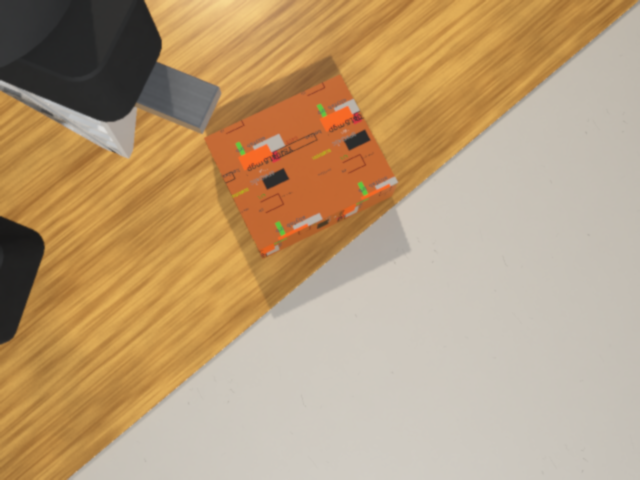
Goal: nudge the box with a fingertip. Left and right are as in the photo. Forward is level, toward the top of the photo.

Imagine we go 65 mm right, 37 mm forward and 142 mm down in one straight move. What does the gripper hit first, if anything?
The box
